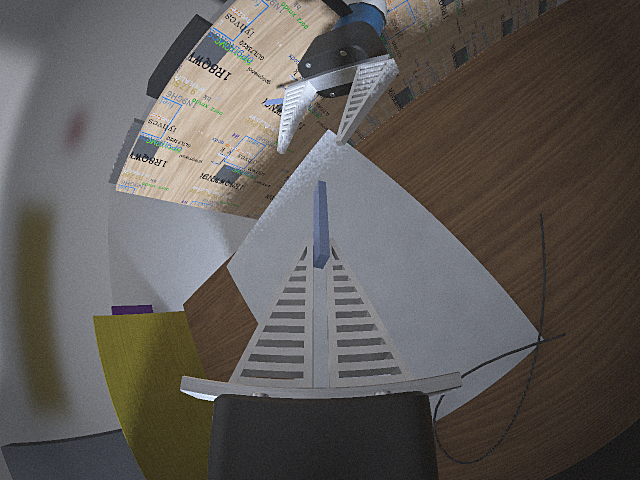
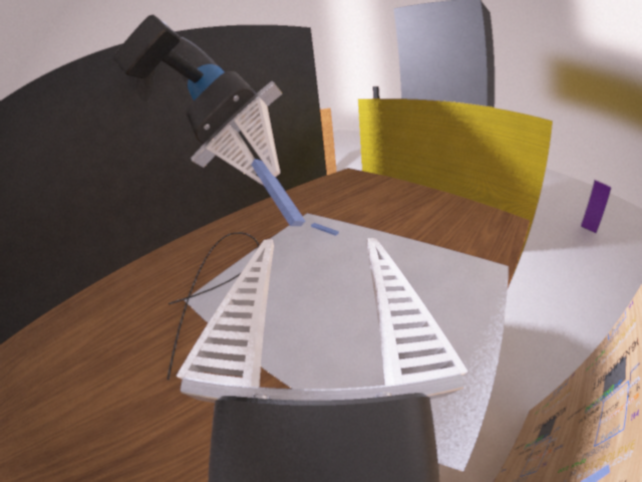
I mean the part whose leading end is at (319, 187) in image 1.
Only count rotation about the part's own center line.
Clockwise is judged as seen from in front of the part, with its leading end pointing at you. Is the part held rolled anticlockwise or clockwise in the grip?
Anticlockwise
